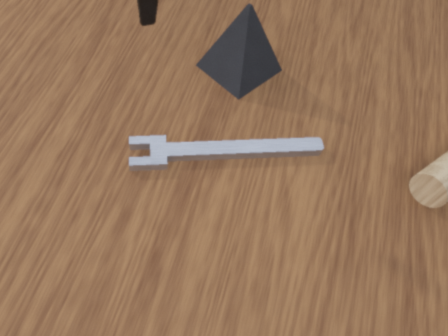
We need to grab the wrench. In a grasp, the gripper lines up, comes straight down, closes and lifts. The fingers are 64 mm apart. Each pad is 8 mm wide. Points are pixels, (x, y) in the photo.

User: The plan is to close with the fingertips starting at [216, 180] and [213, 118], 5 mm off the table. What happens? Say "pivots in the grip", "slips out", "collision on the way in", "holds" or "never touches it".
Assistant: holds
